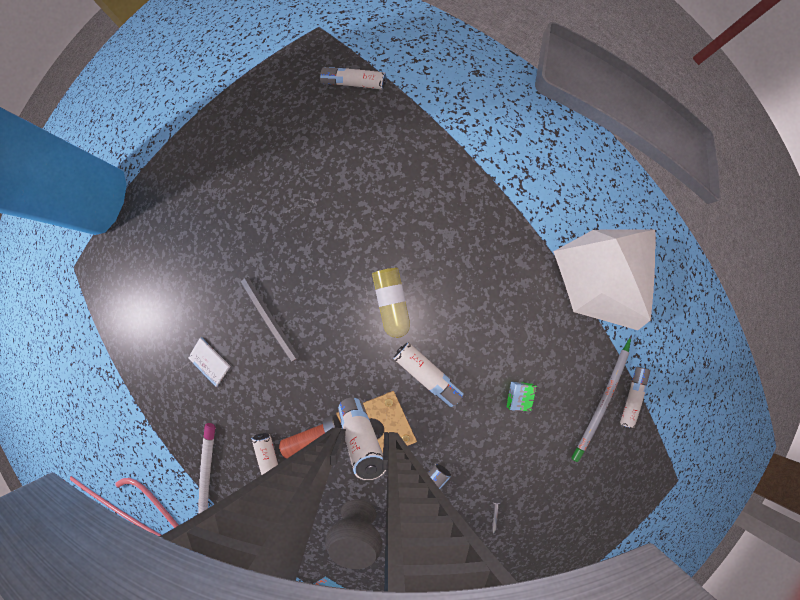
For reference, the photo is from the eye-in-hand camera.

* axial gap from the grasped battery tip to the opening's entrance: 25.1 mm
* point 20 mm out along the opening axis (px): [369, 442]
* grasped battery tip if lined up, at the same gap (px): [369, 446]
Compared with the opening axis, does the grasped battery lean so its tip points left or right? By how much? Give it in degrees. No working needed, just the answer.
19° left
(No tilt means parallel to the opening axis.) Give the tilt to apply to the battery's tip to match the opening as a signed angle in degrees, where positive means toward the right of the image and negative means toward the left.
+19°
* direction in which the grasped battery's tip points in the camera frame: [-0.29, -0.21, 0.93]
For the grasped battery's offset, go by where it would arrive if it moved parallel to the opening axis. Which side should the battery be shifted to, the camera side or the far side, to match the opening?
The far side, 19.9 mm.
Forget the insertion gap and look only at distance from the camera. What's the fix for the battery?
Move it away from the camera.
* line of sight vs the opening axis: 23°
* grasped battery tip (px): [351, 408]
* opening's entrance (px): [371, 429]
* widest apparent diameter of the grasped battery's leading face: 26 px
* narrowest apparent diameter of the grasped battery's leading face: 22 px
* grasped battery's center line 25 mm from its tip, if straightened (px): [344, 424]
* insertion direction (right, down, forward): [-0.02, 0.02, 1.00]
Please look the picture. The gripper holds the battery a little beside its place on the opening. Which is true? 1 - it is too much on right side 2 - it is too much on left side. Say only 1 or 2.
2
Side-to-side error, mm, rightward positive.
-15.0 mm
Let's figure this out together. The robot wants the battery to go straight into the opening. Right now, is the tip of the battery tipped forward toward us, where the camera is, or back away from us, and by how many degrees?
Forward toward us, 9 degrees.
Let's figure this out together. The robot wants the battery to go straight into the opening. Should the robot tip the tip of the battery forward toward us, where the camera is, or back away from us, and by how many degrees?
Back away from us, 9 degrees.
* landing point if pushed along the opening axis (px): [356, 395]
